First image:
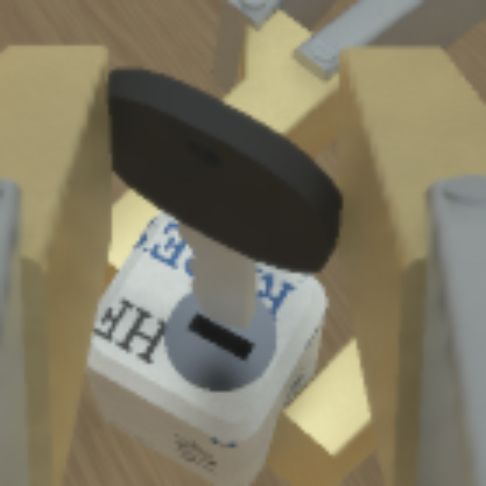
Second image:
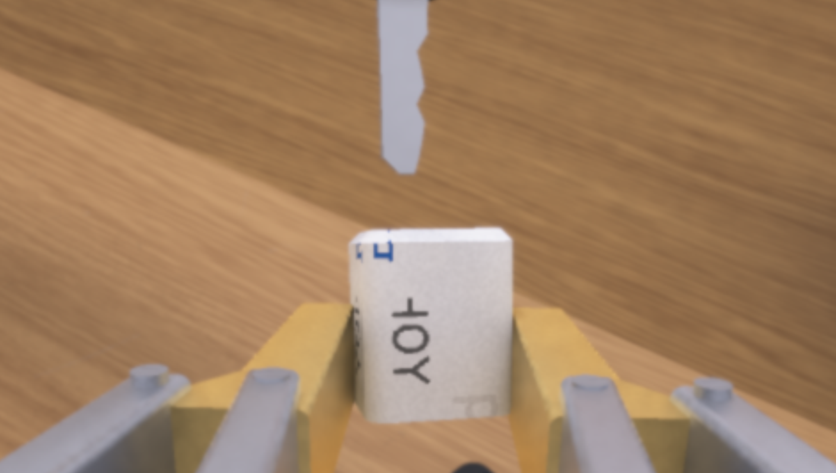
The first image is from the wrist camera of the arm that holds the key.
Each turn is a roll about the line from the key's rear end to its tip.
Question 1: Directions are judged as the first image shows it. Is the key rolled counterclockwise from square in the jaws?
No

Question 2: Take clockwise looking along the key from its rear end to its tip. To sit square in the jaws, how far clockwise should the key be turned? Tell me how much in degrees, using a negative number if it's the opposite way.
-29.5
